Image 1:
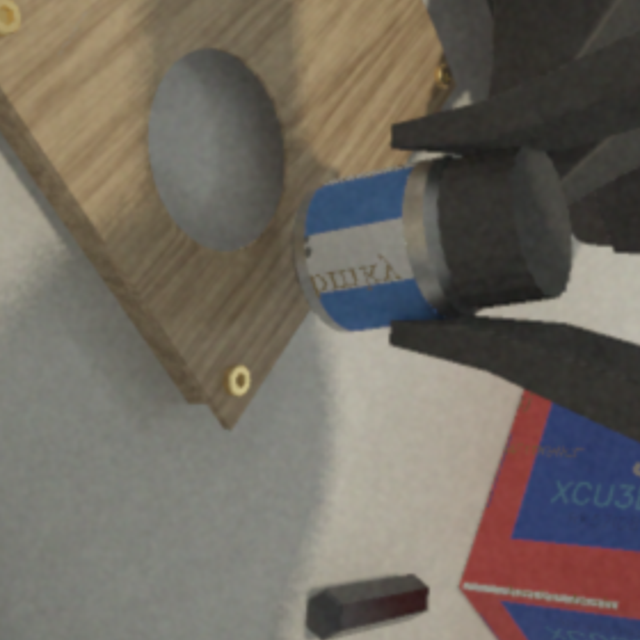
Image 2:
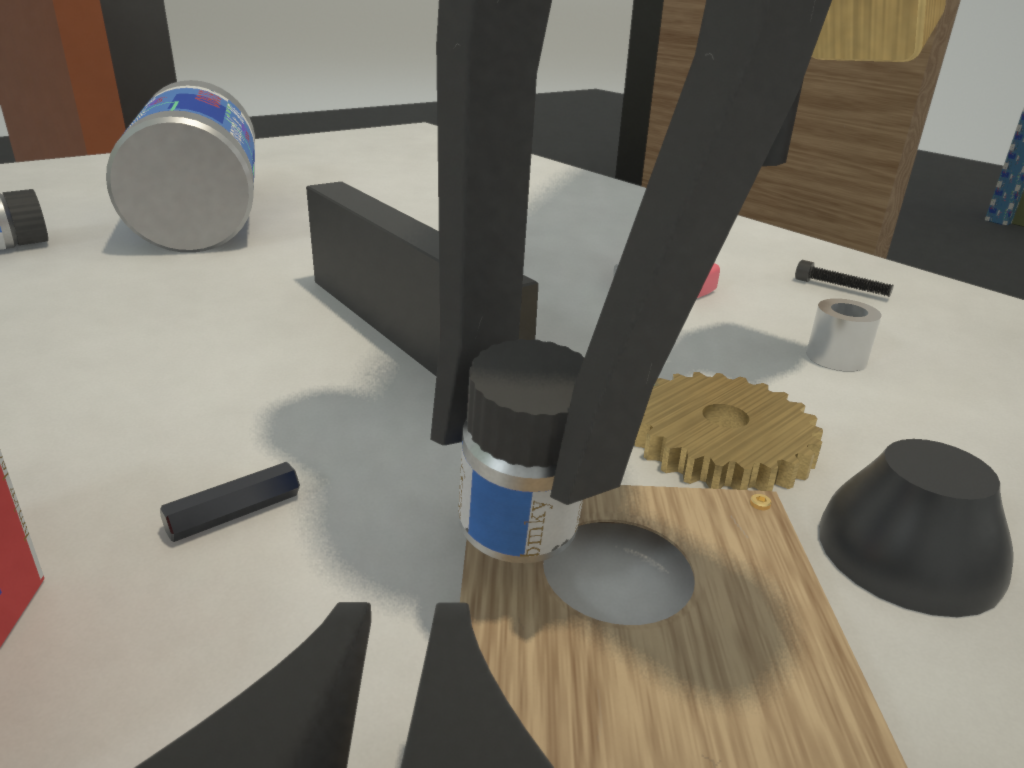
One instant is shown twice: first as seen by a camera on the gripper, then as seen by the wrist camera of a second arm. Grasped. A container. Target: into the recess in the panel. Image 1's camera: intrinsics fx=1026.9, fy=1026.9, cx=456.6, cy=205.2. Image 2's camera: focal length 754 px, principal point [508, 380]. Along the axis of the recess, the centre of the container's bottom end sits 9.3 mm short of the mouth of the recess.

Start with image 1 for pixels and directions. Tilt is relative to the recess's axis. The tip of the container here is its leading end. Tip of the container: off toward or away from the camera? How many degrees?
Toward, 4°
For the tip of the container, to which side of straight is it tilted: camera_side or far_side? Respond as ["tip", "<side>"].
["tip", "camera_side"]
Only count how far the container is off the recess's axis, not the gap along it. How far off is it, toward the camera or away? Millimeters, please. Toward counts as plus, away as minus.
-11.9 mm
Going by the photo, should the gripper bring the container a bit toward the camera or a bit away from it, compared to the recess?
A bit toward the camera, 11.9 mm.
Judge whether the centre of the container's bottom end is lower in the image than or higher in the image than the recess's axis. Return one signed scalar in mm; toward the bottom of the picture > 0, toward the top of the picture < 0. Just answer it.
19.1
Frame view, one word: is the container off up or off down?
down
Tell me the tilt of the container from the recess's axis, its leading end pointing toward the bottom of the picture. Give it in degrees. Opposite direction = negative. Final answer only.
6
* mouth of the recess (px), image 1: [228, 149]
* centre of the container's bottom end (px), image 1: [328, 258]
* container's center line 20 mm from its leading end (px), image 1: [434, 239]
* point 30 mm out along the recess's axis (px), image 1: [385, 130]
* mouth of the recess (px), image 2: [618, 564]
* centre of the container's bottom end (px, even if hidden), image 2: [517, 523]
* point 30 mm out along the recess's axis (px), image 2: [634, 449]
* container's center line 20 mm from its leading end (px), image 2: [526, 452]
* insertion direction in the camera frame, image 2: [-0.04, 0.88, 0.48]
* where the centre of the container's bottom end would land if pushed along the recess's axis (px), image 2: [515, 556]
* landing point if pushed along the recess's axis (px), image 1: [284, 260]
